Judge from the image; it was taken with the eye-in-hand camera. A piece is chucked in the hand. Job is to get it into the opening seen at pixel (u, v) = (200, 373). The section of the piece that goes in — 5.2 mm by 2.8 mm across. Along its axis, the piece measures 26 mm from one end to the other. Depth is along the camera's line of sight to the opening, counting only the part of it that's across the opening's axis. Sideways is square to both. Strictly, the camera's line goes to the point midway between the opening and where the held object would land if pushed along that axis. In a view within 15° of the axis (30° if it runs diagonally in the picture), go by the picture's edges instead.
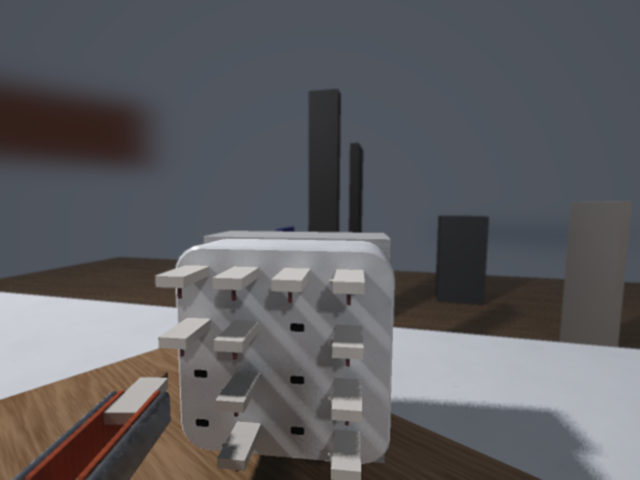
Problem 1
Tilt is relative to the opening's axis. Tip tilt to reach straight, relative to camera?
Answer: 4° toward the camera.
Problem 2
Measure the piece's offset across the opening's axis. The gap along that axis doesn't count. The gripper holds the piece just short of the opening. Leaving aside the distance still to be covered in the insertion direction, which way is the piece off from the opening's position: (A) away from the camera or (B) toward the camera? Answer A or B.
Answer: A
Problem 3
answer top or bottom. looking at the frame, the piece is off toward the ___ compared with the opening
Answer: top
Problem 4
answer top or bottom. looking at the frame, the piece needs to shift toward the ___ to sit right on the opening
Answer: bottom
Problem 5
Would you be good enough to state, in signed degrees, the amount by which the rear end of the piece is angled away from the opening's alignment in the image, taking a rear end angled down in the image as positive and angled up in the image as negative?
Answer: +4°
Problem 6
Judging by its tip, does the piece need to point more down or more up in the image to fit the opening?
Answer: down
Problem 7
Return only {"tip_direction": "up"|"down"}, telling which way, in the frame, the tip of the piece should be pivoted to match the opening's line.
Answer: {"tip_direction": "down"}
